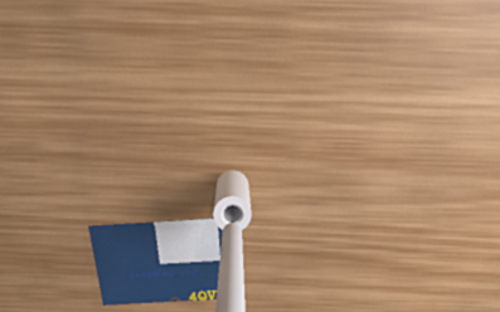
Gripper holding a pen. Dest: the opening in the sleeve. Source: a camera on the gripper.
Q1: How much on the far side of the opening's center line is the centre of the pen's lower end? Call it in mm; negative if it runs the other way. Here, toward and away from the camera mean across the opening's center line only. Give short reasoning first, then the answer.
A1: Leading end at (232, 221), opening at (232, 214)
Gap along the axis ≈ 12.8 mm
Pushed straight in, it lands at (232, 213)
Its miss has a component of 1.7 px toward the camera
Scale that way ≈ 1.94 px/mm
Offset = 1.7 / 1.94 = 0.9 mm
=> -0.9
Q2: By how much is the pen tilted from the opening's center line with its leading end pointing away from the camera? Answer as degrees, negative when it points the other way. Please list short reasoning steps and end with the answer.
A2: If it were straight, the pen would be seen about 19° from end-on
It's seen about 14° from end-on
Its back end leans 19 - 14 = 5° toward the camera, so its leading end points away from the camera
=> 5
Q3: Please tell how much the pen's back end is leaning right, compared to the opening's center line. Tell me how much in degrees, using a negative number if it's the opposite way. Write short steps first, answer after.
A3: Leading end at (232, 221)
50 mm back along its center line: (231, 253)
If it were straight, that would be at (232, 264)
The difference has a component of 0.5 px left
At about 2.61 px/mm, that's 0.5 / 2.61 = 0.2 mm
Its back end leans asin(0.2 / 50) = 0° that way
=> 0
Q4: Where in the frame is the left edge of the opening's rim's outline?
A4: (223, 214)
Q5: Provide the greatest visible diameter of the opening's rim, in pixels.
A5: 18 px
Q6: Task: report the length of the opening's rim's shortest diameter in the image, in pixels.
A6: 17 px
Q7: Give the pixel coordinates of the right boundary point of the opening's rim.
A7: (241, 214)
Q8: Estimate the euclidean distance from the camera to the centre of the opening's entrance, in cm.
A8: 26.3 cm
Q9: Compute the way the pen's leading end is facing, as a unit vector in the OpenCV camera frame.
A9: [0.01, -0.35, 0.94]
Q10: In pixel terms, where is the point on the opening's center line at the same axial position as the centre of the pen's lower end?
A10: (232, 223)
